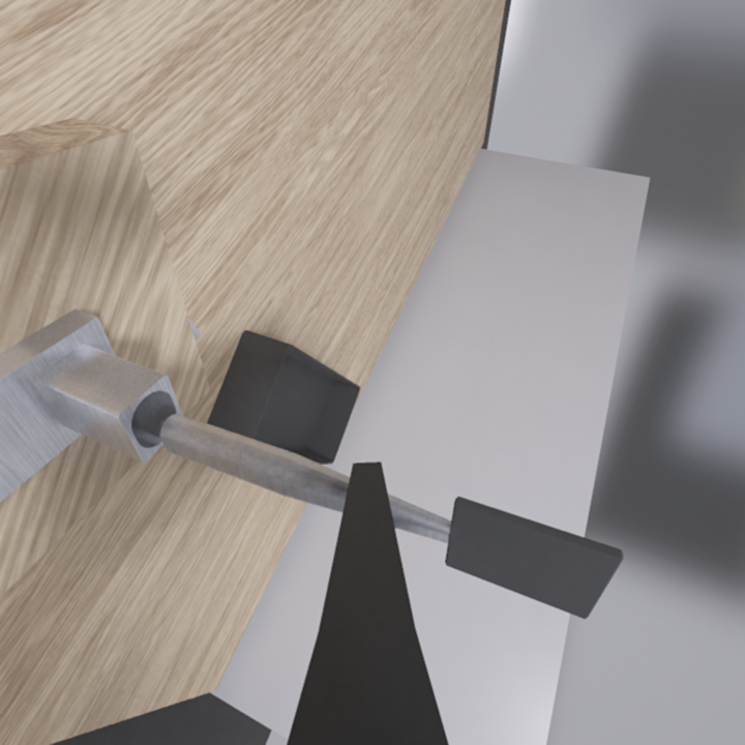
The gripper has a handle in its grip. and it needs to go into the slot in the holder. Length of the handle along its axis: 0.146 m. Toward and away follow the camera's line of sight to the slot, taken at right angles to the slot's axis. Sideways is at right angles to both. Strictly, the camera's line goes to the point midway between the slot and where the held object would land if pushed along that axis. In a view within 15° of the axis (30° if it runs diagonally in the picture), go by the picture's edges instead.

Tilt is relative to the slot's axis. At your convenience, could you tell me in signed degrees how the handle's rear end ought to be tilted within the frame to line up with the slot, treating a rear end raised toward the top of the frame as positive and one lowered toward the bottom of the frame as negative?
-2.5°
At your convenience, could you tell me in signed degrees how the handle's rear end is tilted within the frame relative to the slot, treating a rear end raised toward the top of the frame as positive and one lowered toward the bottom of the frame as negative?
+2.5°
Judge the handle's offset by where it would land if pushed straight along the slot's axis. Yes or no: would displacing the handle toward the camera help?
Yes
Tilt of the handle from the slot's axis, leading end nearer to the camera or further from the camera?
Further
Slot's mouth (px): (155, 419)
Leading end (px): (166, 430)
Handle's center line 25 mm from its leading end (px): (221, 450)
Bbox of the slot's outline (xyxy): [131, 390, 176, 447]
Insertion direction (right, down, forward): [-0.92, -0.31, 0.26]
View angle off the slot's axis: 52.3°
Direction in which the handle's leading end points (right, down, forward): [-0.91, -0.23, 0.34]
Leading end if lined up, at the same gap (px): (162, 422)
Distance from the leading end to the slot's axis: 4.9 mm
